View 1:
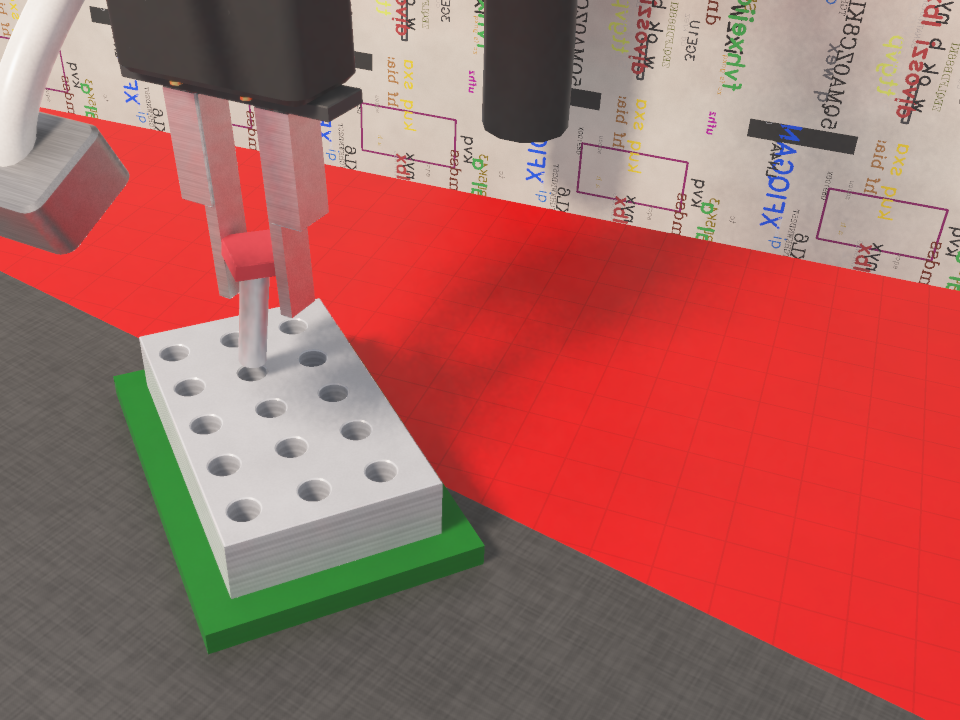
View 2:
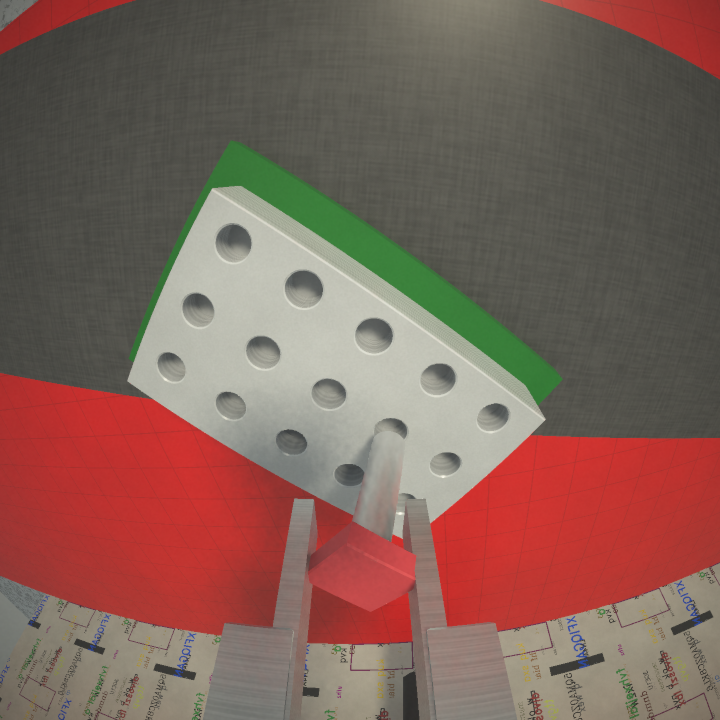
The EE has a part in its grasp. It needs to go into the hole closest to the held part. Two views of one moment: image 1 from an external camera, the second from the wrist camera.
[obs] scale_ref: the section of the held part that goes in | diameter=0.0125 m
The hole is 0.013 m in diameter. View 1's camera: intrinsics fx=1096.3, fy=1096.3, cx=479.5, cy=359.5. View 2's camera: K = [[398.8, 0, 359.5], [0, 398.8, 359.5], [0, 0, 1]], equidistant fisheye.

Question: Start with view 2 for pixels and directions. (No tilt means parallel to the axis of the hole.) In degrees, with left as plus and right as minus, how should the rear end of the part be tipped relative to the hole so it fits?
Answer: -7°

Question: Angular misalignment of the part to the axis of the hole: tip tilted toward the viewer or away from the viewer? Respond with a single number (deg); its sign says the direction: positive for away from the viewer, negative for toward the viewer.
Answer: 0

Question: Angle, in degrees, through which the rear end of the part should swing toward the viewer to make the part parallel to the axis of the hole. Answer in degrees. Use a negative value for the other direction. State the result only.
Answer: 0
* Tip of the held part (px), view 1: [252, 359]
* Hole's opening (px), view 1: [252, 372]
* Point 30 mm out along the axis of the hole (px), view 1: [247, 317]
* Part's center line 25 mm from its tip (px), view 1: [253, 315]
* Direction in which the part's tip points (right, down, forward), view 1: [-0.15, 0.77, 0.62]
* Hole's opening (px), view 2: [390, 432]
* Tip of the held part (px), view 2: [388, 444]
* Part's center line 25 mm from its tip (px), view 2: [379, 490]
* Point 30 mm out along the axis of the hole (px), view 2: [391, 485]
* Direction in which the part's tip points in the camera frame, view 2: [0.18, -0.43, 0.88]
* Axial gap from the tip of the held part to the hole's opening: 8 mm
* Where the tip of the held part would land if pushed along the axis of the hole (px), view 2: [388, 432]
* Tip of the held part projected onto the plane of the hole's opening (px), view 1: [253, 372]

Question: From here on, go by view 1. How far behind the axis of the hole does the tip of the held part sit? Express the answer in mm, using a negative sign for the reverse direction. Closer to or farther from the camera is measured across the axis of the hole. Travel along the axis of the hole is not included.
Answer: -1

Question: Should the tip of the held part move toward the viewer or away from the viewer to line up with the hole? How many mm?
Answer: 1 mm away
